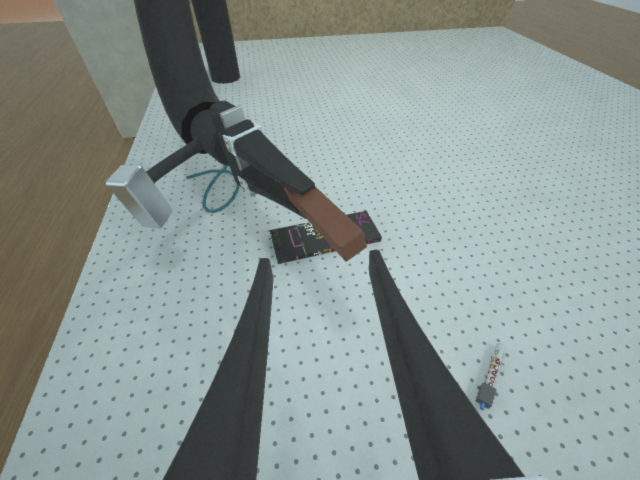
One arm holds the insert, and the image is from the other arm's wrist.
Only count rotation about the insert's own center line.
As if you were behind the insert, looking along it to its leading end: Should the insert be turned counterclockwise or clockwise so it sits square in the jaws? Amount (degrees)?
counterclockwise, 10°

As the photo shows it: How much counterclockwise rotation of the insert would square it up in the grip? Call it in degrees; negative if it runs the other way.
-10
